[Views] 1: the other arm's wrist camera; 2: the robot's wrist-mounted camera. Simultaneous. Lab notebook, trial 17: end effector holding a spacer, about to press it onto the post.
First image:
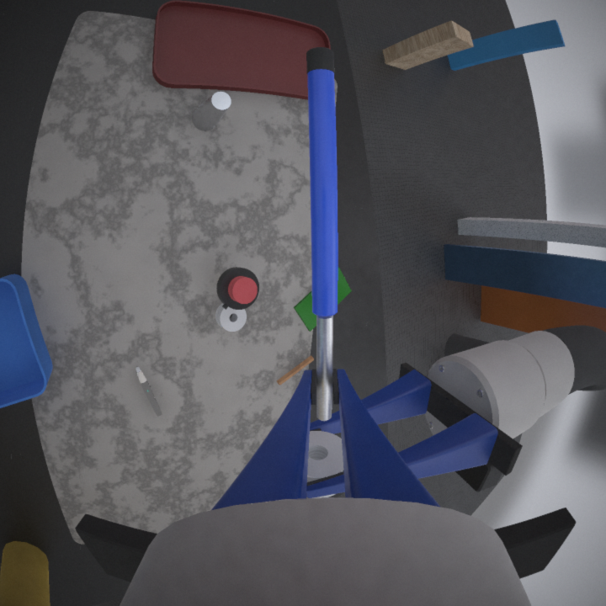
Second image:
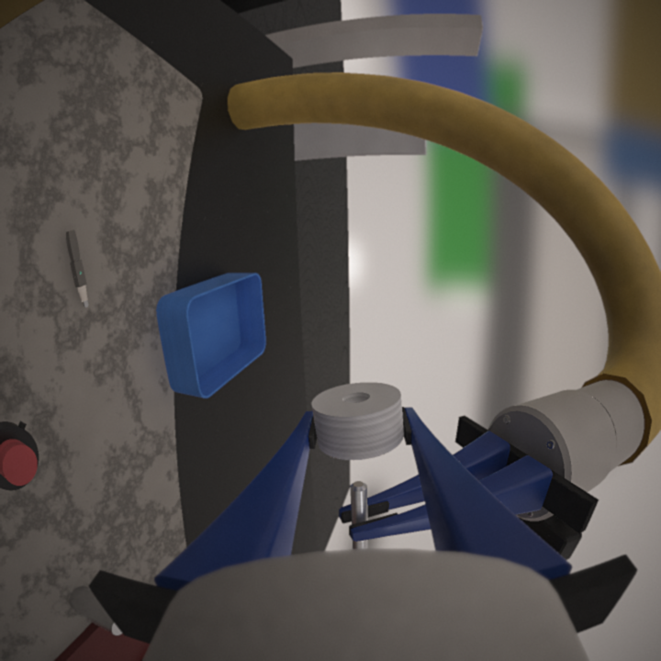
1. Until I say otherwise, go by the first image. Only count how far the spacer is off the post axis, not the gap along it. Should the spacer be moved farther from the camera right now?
Yes
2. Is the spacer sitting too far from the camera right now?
No
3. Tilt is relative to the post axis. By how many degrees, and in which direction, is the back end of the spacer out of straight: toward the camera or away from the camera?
3°, away from the camera
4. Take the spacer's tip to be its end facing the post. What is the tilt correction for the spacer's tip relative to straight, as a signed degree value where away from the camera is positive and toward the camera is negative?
+3°
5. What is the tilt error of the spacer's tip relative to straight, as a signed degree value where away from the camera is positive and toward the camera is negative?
-3°
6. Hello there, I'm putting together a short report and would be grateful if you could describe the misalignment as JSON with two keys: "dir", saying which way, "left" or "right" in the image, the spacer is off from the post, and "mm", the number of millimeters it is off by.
{"dir": "left", "mm": 3.0}
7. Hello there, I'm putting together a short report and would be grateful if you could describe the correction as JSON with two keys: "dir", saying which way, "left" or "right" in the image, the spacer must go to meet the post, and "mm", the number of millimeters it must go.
{"dir": "right", "mm": 3.0}
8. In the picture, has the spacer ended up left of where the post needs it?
Yes
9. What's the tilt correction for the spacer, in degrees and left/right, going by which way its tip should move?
3° left
